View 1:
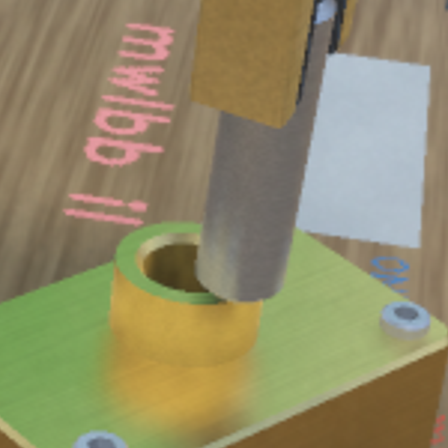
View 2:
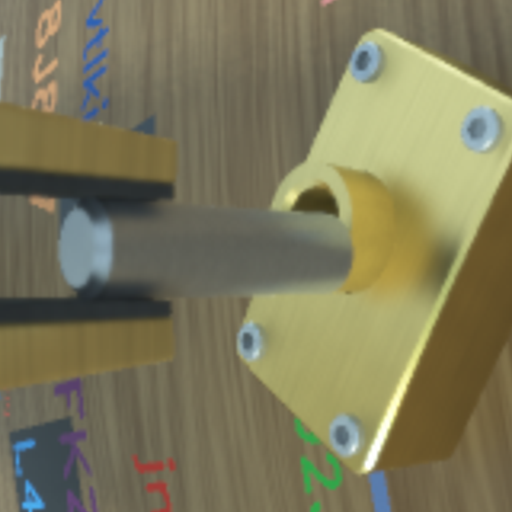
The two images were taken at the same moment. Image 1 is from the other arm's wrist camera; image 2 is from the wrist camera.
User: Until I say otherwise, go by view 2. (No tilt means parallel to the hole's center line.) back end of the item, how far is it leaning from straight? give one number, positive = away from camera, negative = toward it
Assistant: -3°

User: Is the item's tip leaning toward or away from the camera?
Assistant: It's leaning away from the camera.

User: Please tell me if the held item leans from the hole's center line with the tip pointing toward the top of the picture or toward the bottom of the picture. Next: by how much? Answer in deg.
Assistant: 3° up

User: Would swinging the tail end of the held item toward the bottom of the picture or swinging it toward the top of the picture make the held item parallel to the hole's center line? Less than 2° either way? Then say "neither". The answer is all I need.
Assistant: up

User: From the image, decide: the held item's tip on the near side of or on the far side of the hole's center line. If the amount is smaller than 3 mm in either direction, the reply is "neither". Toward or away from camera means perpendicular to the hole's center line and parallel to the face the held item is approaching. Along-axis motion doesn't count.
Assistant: near side

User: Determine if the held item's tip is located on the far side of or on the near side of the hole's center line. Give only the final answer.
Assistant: near side
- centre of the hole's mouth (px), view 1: (191, 262)
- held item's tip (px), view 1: (238, 282)
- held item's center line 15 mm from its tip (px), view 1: (256, 180)
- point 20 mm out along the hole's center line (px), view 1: (208, 119)
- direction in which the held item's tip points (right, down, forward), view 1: [-0.10, 0.80, 0.59]
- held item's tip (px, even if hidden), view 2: (331, 253)
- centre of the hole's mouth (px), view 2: (307, 225)
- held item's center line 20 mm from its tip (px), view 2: (219, 251)
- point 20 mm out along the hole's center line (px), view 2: (196, 210)
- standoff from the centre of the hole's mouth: 1.8 mm
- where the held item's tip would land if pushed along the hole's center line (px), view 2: (340, 254)
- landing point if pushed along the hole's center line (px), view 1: (236, 295)
